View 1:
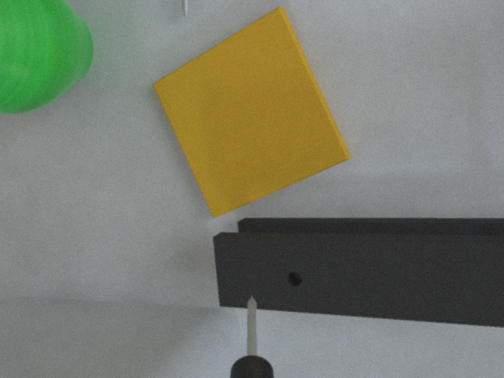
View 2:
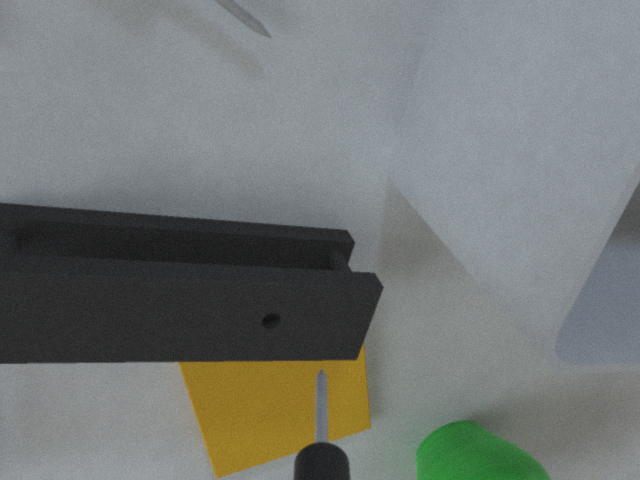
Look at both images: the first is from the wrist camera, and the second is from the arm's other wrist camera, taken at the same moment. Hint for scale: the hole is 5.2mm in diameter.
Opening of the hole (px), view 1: [294, 279]
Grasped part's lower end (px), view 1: [251, 296]
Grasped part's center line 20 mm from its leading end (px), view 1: [251, 335]
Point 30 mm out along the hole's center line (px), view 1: [264, 315]
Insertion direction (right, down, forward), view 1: [0.36, -0.17, 0.92]
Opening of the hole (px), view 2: [271, 321]
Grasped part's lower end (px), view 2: [321, 369]
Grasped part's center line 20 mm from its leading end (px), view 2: [321, 417]
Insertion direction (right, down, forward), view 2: [-0.29, -0.53, 0.80]
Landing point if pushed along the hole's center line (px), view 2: [301, 322]
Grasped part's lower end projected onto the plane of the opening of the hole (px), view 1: [270, 277]
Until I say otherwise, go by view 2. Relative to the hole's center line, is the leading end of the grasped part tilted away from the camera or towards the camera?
Away
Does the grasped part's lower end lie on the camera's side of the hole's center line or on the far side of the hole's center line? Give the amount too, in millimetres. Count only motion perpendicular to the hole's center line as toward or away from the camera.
5 mm to the far side
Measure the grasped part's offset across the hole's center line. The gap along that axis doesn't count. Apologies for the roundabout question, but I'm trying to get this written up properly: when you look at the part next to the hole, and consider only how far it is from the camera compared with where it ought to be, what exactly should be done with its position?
Move it closer to the camera
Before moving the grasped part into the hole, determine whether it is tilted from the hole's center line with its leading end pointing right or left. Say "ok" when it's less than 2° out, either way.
Right
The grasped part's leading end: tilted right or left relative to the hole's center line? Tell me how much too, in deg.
12° right
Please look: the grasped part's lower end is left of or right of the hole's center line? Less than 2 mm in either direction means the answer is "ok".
Right
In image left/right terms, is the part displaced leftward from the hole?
No
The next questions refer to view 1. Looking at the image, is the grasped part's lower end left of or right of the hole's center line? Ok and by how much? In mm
8 mm left
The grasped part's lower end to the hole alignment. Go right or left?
Right
